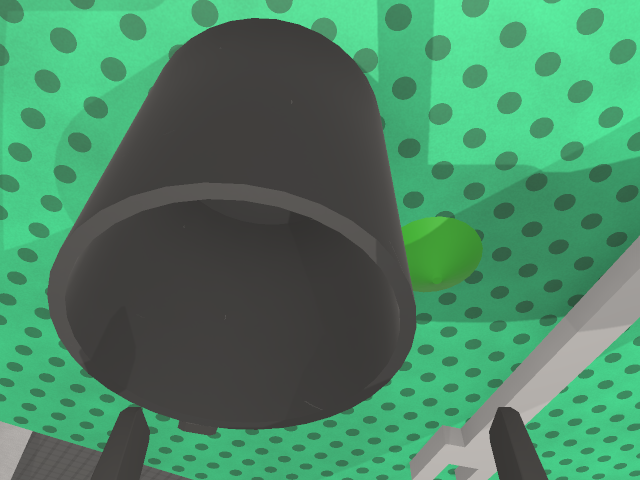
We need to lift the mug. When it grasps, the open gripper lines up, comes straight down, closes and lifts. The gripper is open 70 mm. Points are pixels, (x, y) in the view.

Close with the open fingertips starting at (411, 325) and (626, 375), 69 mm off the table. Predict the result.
The fingers miss it, and close on air.
